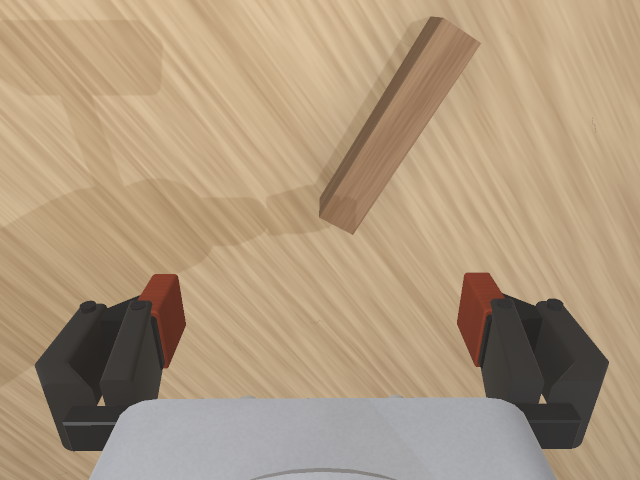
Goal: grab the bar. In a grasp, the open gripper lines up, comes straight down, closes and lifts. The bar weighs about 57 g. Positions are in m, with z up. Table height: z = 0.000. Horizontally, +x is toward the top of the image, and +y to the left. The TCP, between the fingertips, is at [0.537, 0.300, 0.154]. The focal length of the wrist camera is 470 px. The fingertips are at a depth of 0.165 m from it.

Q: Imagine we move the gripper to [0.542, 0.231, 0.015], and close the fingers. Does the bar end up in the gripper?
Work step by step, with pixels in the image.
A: Open fingertips: [353, 166] and [512, 165]
Their height above the table: 0.015 m
Way in: a finger hits the bar at [341, 181].
Answer: No

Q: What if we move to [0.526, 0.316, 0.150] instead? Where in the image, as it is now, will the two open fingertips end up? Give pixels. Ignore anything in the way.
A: [145, 320] and [408, 319]

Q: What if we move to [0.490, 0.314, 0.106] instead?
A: [192, 326] and [392, 325]

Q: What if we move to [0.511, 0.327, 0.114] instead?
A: [154, 300] and [368, 299]

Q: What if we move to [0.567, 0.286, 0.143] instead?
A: [219, 210] and [502, 209]

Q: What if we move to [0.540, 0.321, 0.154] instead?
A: [121, 294] and [400, 292]

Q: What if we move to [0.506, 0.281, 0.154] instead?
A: [241, 369] and [497, 367]

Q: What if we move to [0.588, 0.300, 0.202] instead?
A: [91, 227] and [553, 224]

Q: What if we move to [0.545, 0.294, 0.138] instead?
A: [207, 260] and [466, 258]
